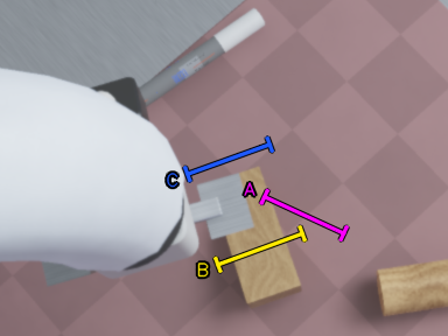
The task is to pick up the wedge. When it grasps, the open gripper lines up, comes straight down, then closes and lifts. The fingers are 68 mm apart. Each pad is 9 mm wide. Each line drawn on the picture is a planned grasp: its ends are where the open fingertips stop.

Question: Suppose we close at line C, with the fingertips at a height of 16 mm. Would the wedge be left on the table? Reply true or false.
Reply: true
